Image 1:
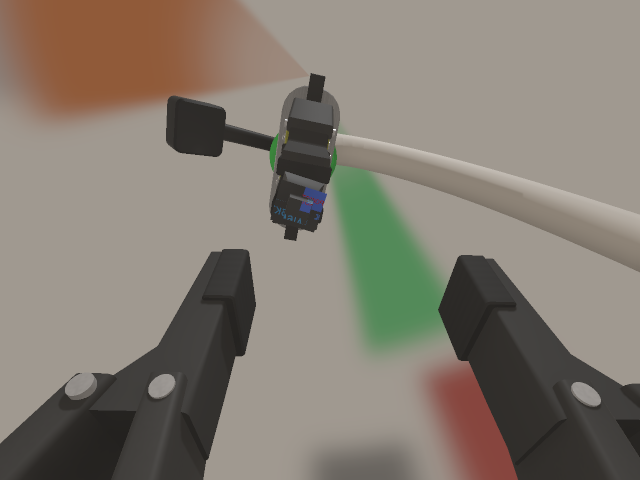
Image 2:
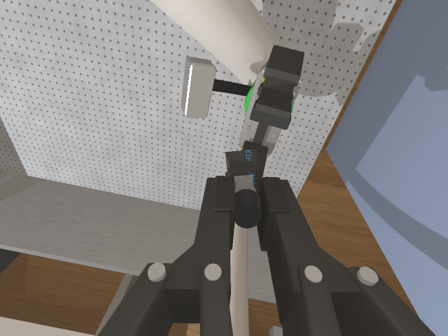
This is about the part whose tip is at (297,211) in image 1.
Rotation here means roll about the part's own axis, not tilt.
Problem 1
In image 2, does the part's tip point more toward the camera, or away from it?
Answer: Away
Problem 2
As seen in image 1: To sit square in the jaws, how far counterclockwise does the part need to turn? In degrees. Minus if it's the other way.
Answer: 7
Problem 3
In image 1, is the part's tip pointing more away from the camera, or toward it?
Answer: Toward
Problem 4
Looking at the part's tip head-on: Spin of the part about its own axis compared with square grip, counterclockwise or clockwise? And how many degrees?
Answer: 7° clockwise
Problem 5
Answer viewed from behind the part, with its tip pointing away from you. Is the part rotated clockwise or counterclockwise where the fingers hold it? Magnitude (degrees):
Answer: 7° counterclockwise
